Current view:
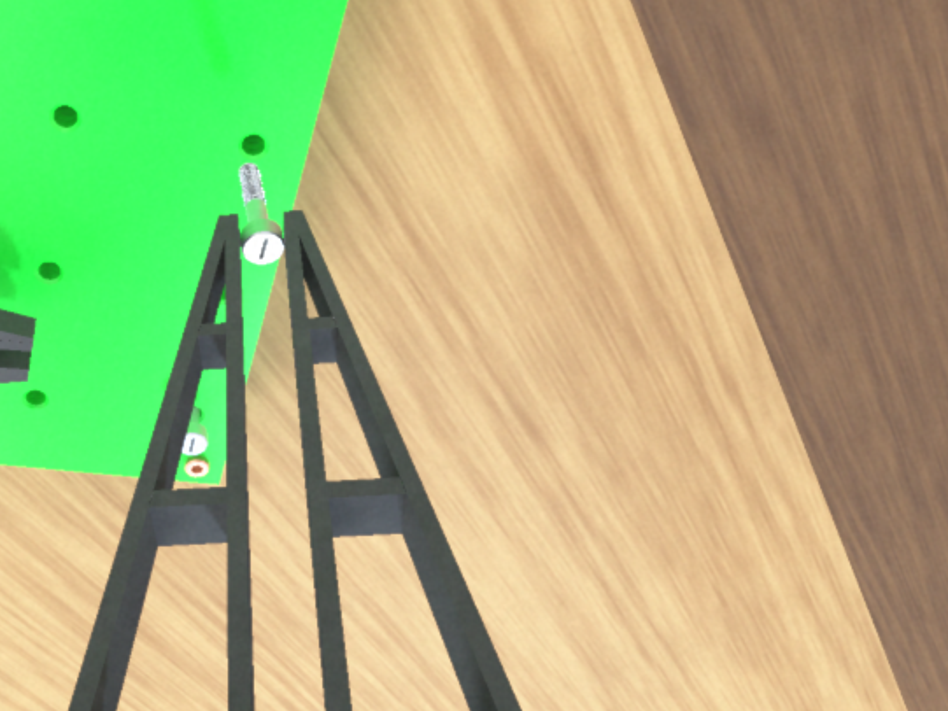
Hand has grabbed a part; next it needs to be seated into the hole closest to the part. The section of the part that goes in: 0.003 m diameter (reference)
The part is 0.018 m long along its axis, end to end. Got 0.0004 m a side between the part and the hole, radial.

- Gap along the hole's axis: 10 mm
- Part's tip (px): [248, 170]
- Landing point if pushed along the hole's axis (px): [244, 139]
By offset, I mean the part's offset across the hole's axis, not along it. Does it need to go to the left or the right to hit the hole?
right
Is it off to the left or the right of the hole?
left
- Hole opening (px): [253, 146]
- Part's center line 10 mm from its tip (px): [256, 212]
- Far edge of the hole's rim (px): [255, 157]
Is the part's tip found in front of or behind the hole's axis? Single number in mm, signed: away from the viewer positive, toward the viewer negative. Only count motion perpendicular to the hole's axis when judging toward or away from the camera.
-2
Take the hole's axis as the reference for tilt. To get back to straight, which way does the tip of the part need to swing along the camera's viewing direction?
Away from the camera
